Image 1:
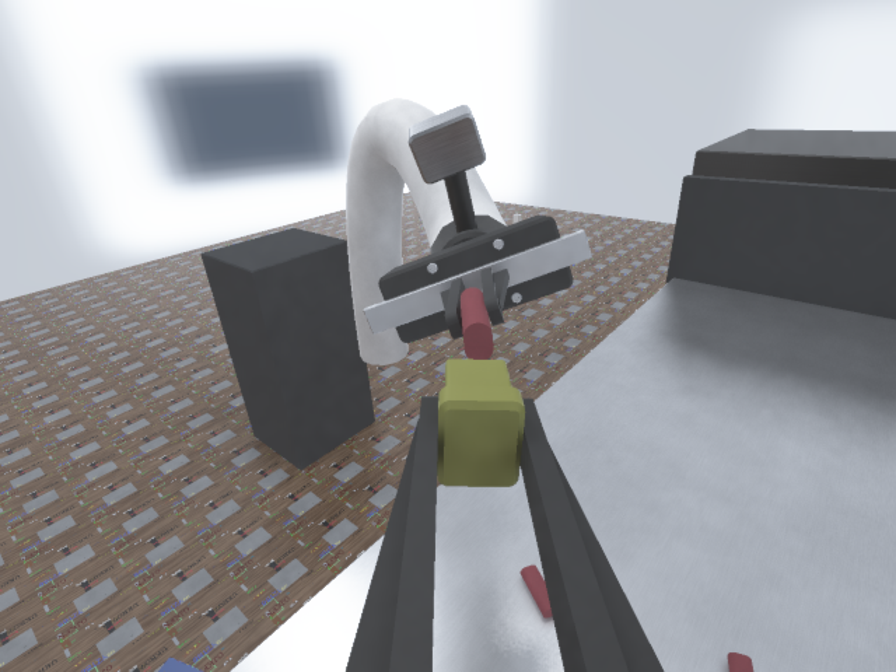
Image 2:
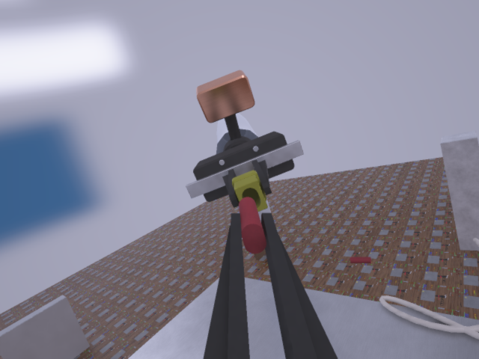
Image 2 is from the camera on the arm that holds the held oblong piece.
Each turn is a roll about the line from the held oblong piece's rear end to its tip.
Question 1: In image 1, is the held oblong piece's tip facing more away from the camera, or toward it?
Toward

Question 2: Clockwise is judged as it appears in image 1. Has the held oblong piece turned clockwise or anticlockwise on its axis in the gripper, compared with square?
Clockwise

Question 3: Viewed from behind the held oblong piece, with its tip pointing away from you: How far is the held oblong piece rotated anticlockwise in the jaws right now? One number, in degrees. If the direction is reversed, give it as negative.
15

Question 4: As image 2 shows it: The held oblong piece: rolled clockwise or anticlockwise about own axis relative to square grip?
Anticlockwise

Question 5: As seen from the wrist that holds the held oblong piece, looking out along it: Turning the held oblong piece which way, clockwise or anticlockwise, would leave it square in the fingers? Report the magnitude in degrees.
Clockwise, 15 degrees
